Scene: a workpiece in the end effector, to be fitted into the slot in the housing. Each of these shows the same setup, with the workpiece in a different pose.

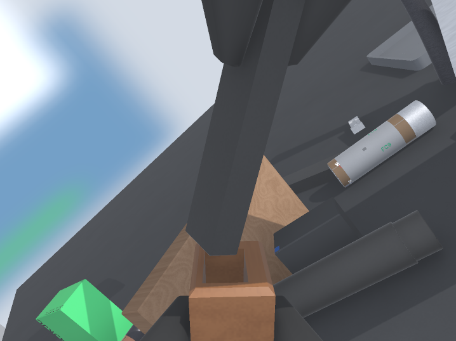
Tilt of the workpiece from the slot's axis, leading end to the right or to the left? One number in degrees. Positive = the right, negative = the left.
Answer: -14

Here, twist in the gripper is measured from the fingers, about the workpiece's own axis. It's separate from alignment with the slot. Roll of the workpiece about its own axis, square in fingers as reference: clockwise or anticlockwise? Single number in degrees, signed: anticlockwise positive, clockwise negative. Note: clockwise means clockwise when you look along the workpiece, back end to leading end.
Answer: 0
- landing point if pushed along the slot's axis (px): (210, 267)

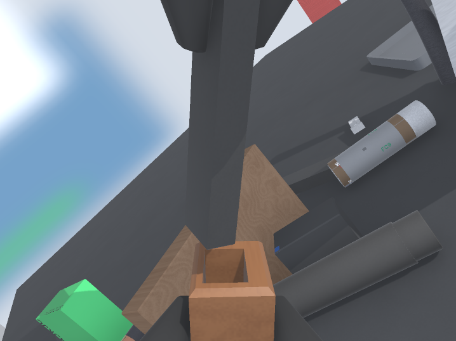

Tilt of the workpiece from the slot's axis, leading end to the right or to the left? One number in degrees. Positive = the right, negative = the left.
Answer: -5

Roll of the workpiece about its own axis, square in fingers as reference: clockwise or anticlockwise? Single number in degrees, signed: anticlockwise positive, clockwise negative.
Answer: -1
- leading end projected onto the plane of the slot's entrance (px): (209, 264)

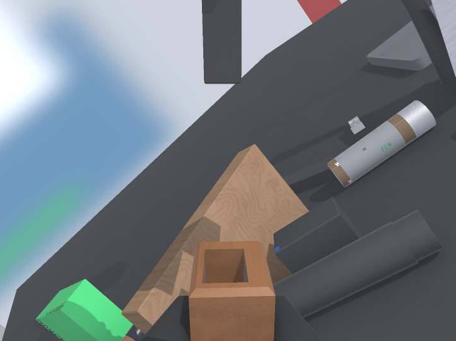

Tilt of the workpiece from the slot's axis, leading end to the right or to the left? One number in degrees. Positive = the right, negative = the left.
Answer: 0
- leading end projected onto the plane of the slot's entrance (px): (224, 264)

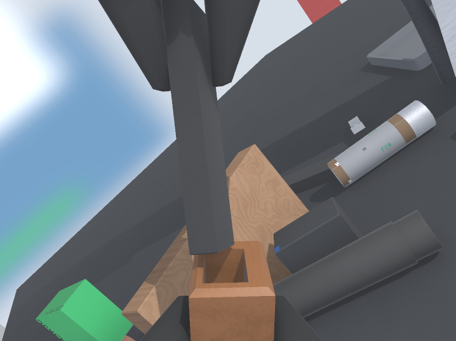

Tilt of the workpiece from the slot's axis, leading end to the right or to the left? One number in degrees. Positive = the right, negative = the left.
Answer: +6

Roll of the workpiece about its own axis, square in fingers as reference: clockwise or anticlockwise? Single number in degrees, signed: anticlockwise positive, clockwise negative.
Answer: -23
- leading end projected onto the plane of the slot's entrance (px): (213, 259)

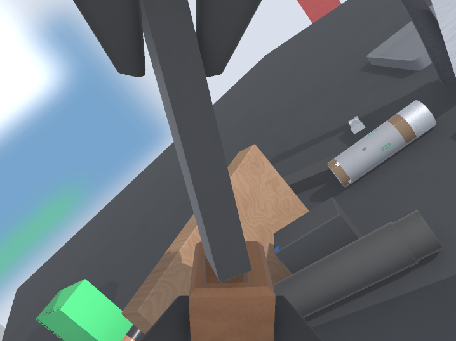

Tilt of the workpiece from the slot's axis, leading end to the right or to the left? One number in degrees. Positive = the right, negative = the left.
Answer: +12

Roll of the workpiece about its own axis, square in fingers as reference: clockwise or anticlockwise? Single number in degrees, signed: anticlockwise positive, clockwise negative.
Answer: +7
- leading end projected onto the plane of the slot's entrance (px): (227, 281)
